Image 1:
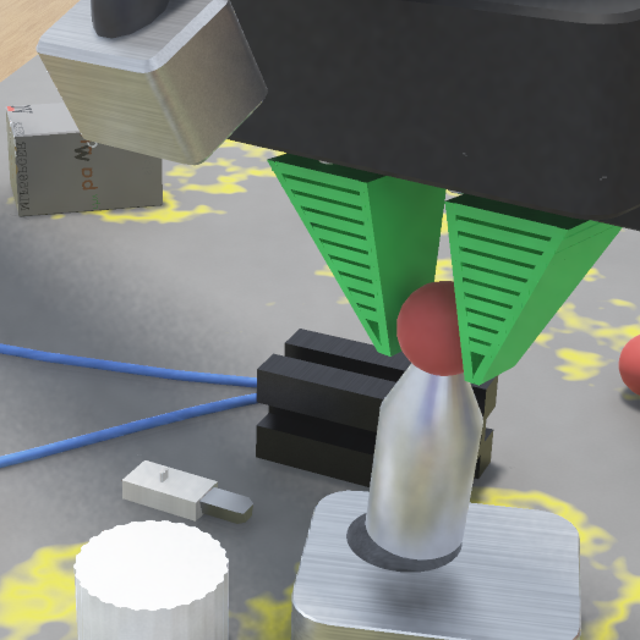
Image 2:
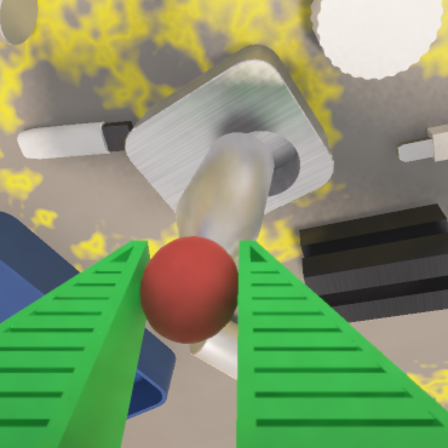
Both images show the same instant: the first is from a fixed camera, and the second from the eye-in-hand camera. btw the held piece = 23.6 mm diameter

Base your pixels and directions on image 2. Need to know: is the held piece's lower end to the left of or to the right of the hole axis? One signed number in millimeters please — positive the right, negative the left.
-7.8

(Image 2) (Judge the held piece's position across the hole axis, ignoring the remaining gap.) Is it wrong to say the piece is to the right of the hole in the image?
Yes

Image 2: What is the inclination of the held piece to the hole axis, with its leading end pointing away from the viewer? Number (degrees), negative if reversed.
1

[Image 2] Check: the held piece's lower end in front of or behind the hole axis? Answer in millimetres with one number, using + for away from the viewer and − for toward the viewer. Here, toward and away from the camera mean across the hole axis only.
-5.4

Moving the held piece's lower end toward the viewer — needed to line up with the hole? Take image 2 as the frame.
no

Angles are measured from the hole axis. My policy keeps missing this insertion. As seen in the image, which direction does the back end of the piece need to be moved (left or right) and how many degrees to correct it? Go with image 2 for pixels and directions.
Right, 6 degrees

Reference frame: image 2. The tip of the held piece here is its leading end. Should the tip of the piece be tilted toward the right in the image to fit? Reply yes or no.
no

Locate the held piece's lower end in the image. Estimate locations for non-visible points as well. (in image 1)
(414, 528)

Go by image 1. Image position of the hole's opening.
(404, 538)

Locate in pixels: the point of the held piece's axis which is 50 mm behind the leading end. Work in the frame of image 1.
(440, 354)

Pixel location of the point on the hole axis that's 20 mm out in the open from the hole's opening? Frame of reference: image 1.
(408, 469)

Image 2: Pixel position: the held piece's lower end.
(240, 162)

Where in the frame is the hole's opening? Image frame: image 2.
(262, 165)

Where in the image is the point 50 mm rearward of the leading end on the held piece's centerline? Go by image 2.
(200, 264)

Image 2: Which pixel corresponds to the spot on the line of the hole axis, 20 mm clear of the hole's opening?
(260, 196)

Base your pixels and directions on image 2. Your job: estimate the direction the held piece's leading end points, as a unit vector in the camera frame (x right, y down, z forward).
[0.18, -0.40, 0.90]

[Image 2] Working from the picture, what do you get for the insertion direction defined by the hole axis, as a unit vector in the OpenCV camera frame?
[0.08, -0.43, 0.90]

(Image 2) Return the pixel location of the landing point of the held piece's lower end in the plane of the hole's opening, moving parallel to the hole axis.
(242, 150)

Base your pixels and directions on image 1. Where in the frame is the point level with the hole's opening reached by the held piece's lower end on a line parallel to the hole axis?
(412, 560)

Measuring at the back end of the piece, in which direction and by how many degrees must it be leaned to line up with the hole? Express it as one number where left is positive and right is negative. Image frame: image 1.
+4°

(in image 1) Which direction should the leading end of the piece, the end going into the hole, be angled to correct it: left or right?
right
